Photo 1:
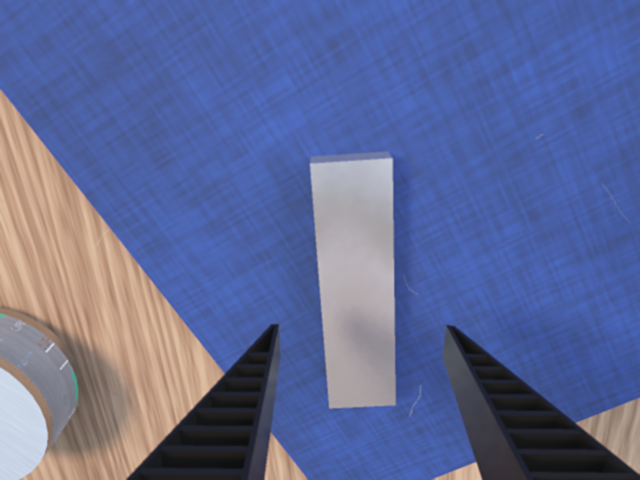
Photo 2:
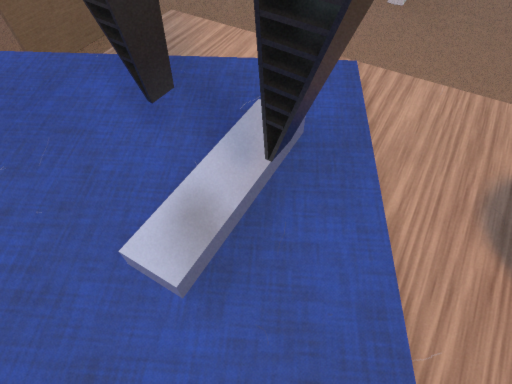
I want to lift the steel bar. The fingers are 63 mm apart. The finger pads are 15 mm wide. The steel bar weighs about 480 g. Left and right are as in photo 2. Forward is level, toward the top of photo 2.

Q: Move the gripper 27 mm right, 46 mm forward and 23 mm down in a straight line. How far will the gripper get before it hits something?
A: All the way
